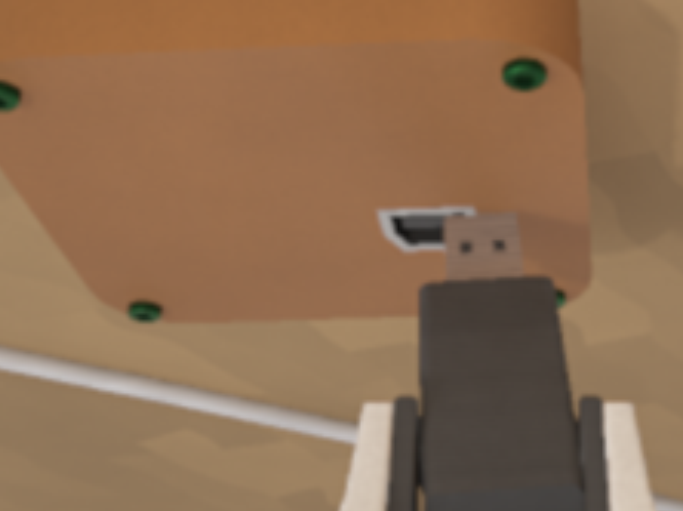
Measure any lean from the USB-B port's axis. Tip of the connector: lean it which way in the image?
Right
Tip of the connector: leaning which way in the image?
Left
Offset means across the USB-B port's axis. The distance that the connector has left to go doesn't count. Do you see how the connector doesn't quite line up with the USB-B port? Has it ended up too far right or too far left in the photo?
It's ended up too far right.
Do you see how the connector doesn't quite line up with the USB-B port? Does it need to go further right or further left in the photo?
It needs to go further left.
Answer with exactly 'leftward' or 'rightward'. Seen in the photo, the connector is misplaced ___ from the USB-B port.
rightward
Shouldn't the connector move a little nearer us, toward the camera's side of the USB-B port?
No
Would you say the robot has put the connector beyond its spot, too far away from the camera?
No
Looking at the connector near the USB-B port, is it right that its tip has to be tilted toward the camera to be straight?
Yes
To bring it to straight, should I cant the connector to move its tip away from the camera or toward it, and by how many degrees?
Tip toward the camera, 26°
